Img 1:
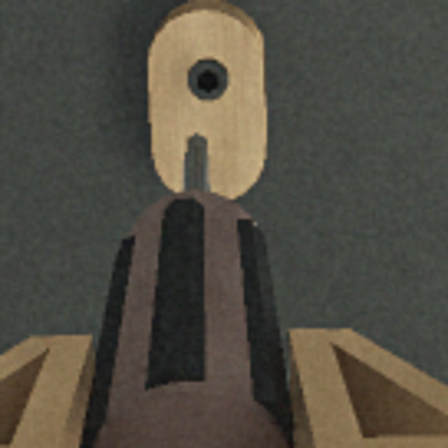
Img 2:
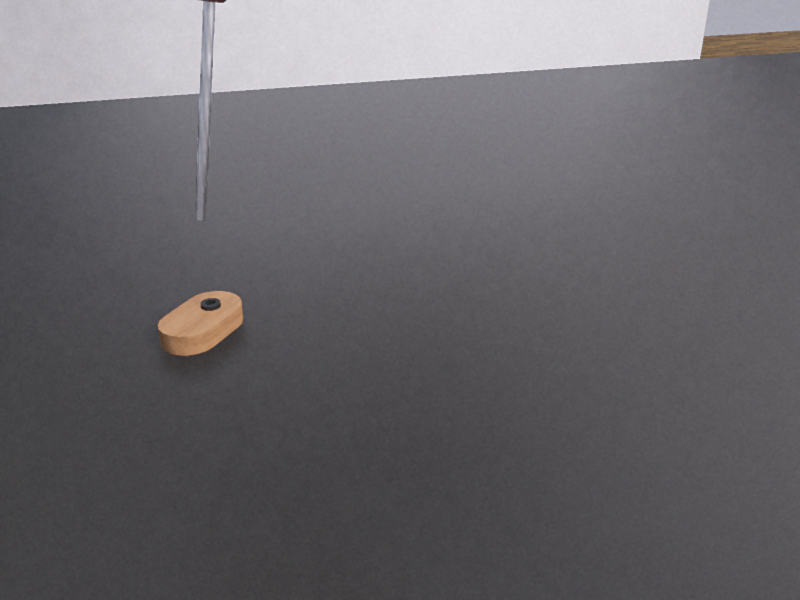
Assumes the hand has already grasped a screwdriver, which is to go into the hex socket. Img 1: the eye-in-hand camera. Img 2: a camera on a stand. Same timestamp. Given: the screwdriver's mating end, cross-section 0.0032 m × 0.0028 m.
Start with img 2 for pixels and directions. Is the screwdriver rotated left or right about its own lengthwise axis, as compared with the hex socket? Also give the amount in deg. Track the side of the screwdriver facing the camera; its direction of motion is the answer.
Unclear from this view: probably between 8° left and 27° right. A closer look or another angle would help.
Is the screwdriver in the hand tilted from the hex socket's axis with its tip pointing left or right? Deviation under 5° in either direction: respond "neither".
Left
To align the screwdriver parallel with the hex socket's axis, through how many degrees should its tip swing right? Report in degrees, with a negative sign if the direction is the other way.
9
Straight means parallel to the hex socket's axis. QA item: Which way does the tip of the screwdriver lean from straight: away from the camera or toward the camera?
The tip leans 5° toward the camera.
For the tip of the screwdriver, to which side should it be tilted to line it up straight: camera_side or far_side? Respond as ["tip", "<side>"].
["tip", "far_side"]
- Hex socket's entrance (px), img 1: (207, 81)
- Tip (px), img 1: (196, 144)
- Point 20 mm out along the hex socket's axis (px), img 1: (199, 126)
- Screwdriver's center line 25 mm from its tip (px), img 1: (196, 182)
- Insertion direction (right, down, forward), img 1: [0.06, -0.43, 0.90]
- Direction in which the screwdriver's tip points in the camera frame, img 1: [0.00, -0.28, 0.96]
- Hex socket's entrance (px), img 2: (210, 302)
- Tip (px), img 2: (200, 219)
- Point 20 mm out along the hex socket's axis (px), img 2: (203, 241)
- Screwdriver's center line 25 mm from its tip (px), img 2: (203, 132)
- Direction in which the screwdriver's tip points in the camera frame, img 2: [-0.13, 0.93, 0.35]
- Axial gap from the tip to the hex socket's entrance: 26.9 mm
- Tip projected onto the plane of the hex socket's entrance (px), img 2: (210, 302)
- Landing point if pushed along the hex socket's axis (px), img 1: (208, 82)
